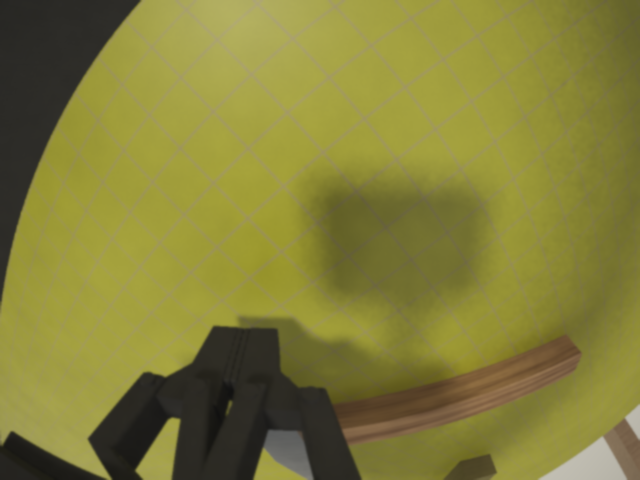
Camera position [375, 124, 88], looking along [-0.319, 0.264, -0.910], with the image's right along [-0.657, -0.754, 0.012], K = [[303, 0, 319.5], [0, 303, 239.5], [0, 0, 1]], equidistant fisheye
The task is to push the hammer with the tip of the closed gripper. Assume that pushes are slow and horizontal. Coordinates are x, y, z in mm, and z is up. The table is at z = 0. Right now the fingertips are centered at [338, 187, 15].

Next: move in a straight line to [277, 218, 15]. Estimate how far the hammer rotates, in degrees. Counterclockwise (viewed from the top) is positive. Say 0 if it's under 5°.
0
